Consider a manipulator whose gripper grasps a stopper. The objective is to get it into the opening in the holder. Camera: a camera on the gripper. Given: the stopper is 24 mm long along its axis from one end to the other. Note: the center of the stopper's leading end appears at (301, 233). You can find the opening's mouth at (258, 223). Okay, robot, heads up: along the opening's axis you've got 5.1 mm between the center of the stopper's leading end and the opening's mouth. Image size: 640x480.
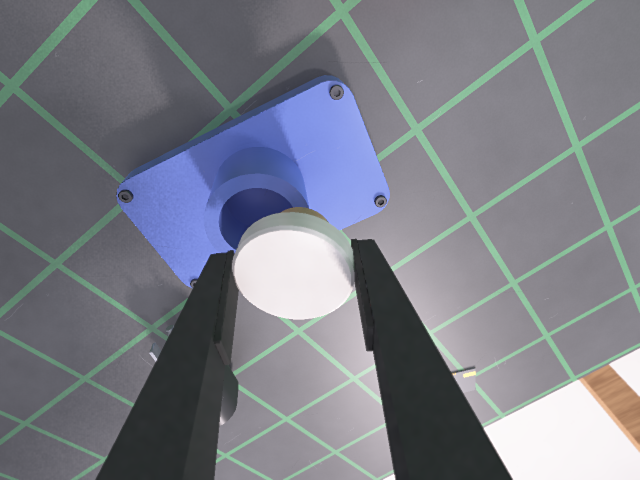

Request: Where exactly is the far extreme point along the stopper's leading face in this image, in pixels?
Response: (301, 258)
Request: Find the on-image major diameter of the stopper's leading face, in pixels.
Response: 62 px
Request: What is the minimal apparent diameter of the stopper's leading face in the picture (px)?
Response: 50 px
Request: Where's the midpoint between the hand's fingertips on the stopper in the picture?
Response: (294, 256)
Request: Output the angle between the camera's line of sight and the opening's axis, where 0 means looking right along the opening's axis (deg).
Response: 28 degrees
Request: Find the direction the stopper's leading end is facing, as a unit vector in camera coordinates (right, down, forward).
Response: [0.08, -0.58, 0.81]
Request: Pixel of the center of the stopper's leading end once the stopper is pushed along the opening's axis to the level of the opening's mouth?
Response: (300, 226)
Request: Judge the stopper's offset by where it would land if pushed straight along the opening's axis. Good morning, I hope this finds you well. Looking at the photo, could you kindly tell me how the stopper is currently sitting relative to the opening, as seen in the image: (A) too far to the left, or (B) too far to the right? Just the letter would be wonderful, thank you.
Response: B
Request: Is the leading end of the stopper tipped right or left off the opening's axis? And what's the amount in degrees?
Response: right, 10 degrees
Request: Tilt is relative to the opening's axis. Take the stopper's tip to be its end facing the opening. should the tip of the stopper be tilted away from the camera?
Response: yes
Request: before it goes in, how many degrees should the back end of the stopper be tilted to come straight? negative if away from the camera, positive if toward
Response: +5°
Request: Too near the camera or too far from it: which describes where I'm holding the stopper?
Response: Too far from it.
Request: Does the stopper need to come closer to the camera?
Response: Yes.
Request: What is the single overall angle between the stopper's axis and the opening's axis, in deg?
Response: 12 degrees
